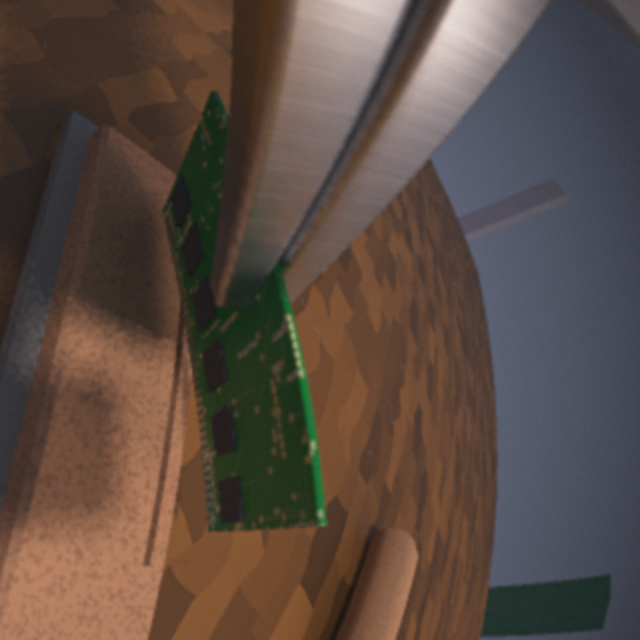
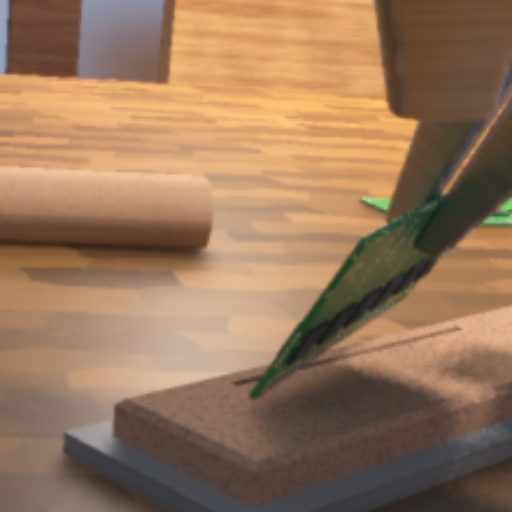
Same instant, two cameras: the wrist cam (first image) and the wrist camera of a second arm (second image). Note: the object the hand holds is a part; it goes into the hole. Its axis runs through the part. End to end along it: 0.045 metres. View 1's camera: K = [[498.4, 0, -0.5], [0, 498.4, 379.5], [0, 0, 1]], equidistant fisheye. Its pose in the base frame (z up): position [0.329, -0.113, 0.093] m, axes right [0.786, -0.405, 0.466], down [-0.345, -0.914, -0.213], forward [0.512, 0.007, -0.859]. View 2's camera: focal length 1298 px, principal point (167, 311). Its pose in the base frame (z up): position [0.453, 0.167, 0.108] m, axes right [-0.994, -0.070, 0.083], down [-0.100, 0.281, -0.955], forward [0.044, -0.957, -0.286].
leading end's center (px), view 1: (192, 354)
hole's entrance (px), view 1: (174, 387)
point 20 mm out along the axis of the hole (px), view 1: (241, 368)
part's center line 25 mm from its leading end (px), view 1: (232, 311)
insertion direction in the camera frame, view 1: [-0.47, 0.21, 0.86]
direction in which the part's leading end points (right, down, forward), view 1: [0.02, 0.30, 0.95]
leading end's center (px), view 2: (335, 341)
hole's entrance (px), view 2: (356, 353)
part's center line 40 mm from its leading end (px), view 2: (431, 213)
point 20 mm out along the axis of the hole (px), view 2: (367, 273)
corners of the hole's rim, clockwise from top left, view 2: (233, 381), (453, 327), (460, 330), (241, 384)
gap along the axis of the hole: 4.1 mm
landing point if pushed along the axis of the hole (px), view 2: (333, 358)
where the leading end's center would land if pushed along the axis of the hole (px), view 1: (179, 358)
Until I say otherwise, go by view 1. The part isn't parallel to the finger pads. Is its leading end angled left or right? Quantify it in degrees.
0°
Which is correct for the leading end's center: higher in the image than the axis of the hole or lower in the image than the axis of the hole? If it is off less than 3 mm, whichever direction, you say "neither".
higher
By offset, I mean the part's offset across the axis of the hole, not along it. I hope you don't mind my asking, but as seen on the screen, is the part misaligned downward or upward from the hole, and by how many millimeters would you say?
Upward, 6.3 mm
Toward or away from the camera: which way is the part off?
Away from the camera
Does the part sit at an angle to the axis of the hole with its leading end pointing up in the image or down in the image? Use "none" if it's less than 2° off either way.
down
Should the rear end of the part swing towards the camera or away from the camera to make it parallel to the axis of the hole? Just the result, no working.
away
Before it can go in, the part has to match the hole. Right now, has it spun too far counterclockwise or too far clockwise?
counterclockwise
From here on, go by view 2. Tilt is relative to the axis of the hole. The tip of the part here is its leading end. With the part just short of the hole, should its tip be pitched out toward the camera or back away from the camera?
Out toward the camera
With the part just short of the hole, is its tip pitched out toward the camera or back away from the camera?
Back away from the camera
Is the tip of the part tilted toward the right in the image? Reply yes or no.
no
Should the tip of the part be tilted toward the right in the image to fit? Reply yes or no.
yes
